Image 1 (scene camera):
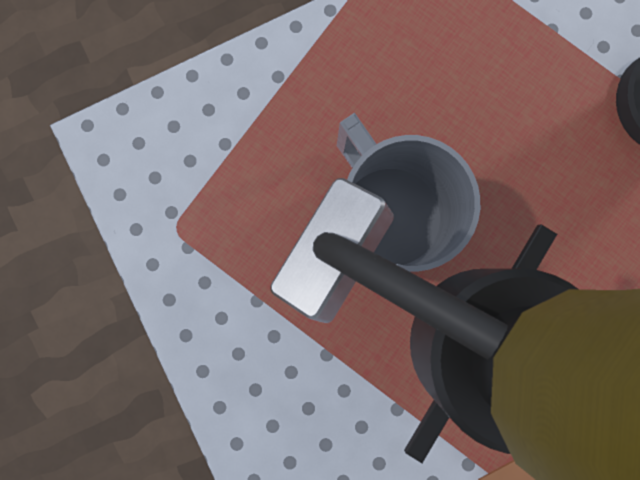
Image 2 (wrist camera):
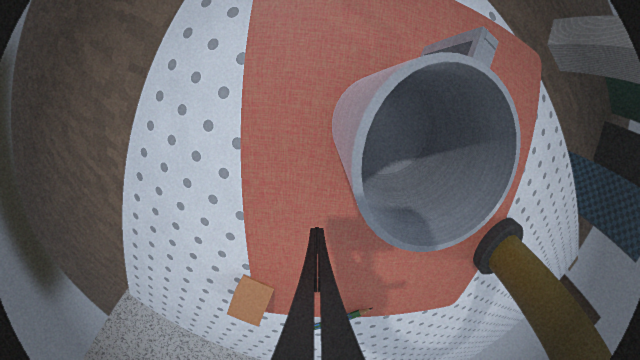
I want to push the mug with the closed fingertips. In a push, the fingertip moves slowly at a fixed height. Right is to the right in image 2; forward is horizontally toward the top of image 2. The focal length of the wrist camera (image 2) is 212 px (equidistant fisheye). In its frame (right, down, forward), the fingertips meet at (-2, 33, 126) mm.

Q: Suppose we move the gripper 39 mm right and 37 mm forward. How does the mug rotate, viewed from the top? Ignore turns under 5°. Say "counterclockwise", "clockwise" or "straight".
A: straight
